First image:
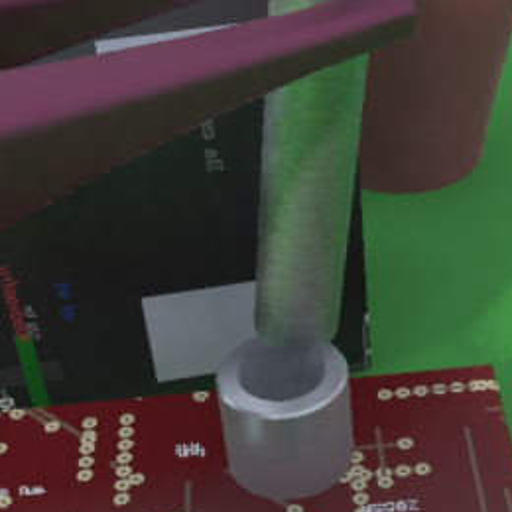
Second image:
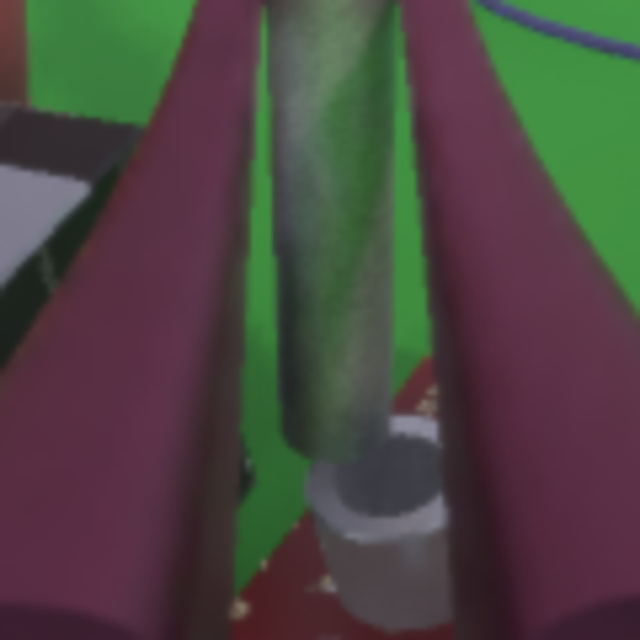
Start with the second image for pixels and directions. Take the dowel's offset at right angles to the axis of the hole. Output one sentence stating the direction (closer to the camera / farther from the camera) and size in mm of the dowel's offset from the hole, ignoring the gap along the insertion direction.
The dowel is 7 mm farther from the camera.
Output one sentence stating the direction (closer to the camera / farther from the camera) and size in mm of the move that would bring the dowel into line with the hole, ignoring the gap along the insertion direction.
Move it 7 mm closer to the camera.
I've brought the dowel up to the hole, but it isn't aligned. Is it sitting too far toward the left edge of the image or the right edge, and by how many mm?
The left edge, 4 mm
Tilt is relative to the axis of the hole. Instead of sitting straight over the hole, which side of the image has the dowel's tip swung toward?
Left
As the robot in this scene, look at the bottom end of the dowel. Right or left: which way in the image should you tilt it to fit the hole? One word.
right
